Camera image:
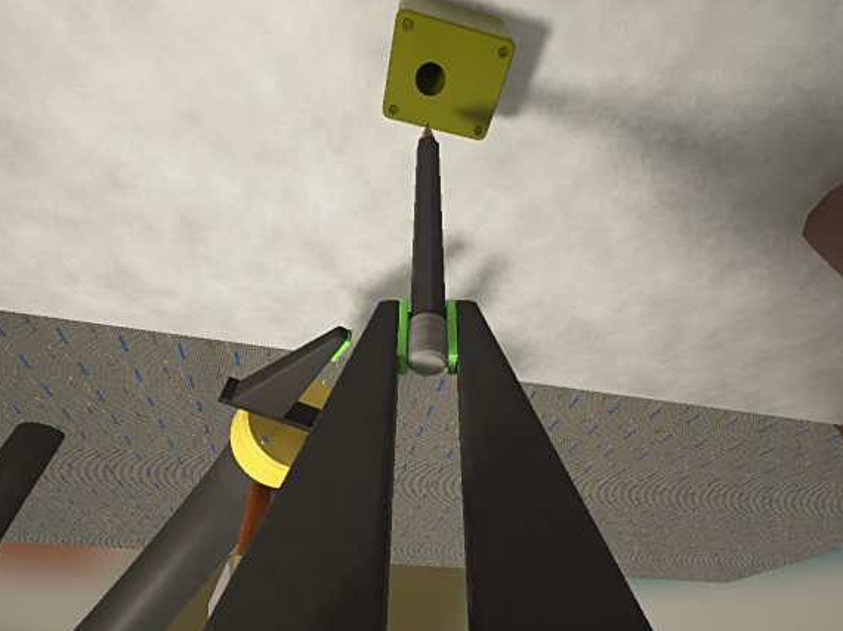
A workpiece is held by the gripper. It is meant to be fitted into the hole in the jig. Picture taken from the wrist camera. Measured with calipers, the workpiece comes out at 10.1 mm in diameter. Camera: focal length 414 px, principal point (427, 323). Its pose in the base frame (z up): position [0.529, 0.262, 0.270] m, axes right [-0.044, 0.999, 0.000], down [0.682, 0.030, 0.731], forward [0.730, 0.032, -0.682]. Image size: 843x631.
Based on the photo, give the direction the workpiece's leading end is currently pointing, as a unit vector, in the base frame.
[-0.01, 0.00, -1.00]
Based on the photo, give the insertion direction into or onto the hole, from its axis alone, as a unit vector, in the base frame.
[0.00, 0.00, -1.00]
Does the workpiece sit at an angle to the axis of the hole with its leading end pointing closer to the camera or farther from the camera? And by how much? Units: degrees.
0°
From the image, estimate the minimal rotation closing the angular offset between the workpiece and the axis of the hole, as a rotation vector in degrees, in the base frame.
[0, 0, 0]
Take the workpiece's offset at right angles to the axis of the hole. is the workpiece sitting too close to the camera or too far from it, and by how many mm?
too far from the camera, 12.1 mm
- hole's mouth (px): (430, 79)
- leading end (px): (427, 124)
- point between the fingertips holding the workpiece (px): (427, 308)
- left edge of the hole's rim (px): (415, 79)
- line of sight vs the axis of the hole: 16°
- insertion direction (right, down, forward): [0.00, -0.73, 0.68]
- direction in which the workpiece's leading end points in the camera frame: [0.00, -0.74, 0.68]
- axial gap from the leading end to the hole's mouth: 23.8 mm
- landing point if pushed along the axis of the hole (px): (427, 106)
